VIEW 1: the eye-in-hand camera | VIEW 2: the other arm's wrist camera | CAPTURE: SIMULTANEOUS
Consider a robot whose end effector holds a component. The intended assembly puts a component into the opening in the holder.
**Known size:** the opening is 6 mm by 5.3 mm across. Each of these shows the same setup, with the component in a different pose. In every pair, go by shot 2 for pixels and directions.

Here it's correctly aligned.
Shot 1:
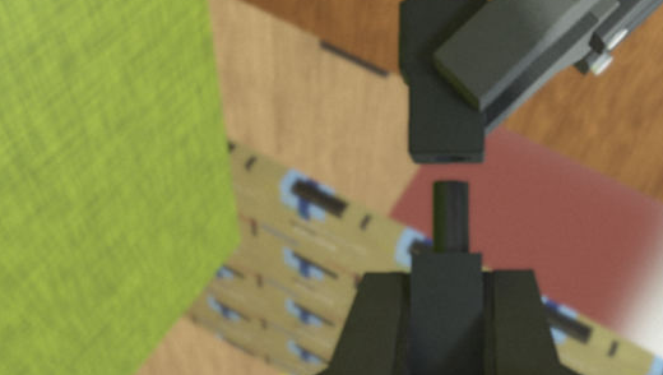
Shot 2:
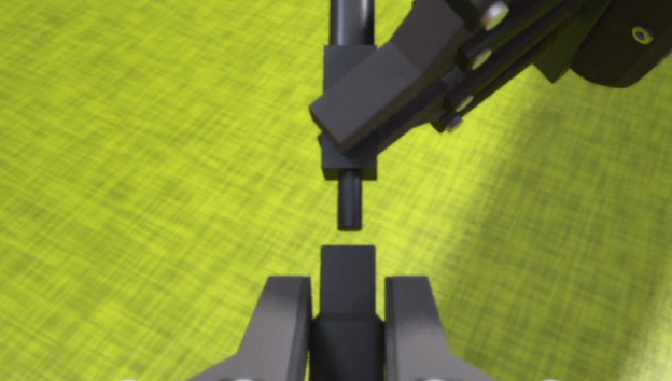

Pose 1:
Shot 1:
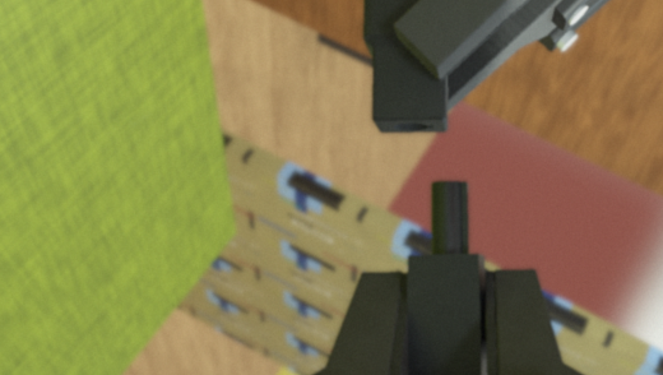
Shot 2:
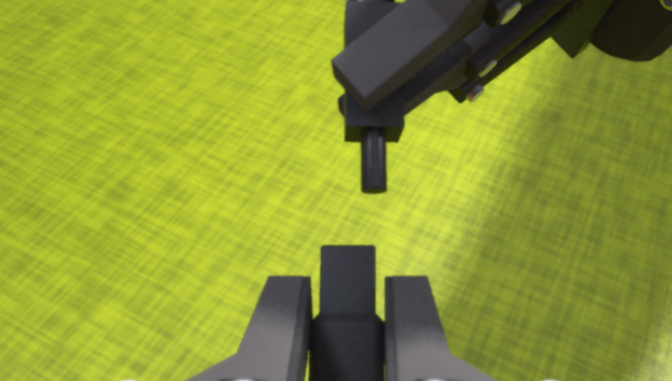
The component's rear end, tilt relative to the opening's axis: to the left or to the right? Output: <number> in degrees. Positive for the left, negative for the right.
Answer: +1

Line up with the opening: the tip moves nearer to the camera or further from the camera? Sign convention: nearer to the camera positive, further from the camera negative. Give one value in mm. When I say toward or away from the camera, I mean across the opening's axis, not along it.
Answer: -5.7

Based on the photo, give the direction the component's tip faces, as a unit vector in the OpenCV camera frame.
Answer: [0.01, 0.97, -0.26]

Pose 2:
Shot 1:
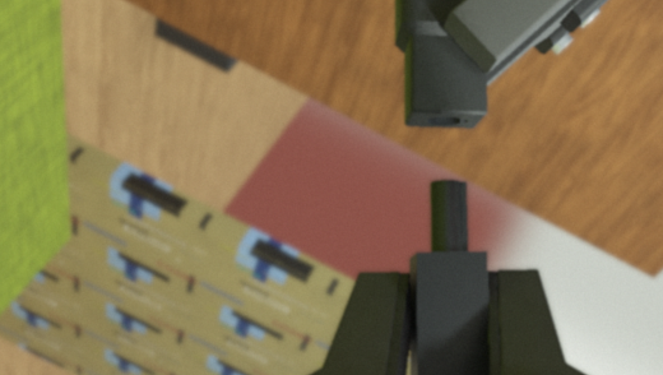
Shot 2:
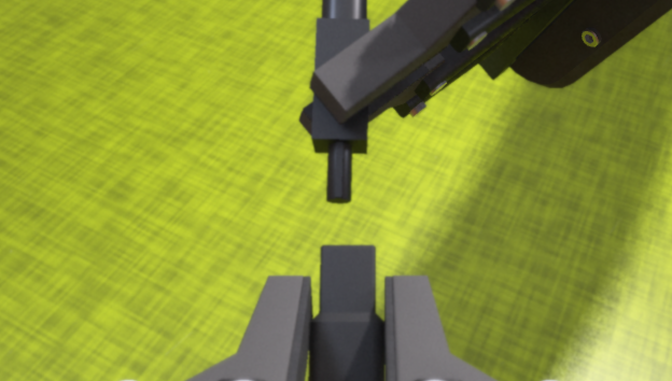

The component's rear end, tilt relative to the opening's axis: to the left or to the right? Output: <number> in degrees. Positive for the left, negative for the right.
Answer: -1

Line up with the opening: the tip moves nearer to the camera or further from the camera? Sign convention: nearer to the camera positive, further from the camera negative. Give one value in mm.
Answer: -0.3

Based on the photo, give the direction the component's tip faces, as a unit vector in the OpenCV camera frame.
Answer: [-0.01, 0.97, -0.26]
